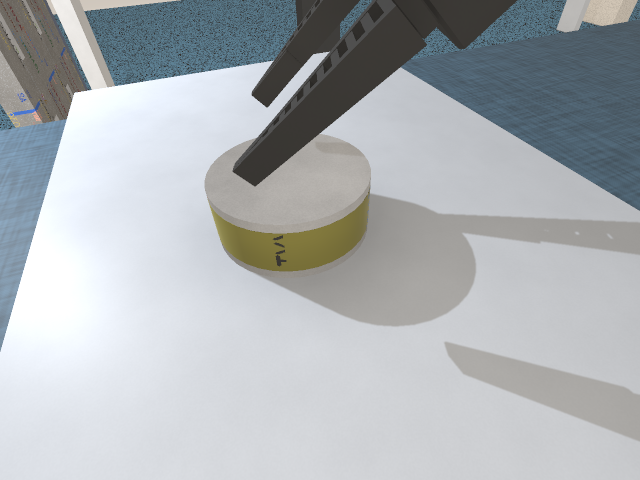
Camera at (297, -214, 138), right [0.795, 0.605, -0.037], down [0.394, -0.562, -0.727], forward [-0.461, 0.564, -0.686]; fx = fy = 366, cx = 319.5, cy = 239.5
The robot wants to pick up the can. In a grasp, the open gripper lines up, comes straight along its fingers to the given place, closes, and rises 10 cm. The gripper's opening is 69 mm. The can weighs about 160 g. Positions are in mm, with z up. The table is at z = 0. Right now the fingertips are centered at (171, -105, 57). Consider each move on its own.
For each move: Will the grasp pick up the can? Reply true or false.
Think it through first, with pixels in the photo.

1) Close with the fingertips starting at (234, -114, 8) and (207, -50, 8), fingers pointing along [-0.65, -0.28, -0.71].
Open fingertips: (351, 267) and (373, 185)
Their height above the table: 8 mm
Way in: clear.
The fingers overlap it by 8 mm from their tips.
They meet a corner or a slope.
That's too steep for friction to hold.
Answer: false

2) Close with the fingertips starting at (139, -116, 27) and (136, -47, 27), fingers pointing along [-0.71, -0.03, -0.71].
Open fingertips: (208, 174) and (285, 125)
Their height above the table: 27 mm
Way in: a finger hits the can at (223, 171).
Answer: false
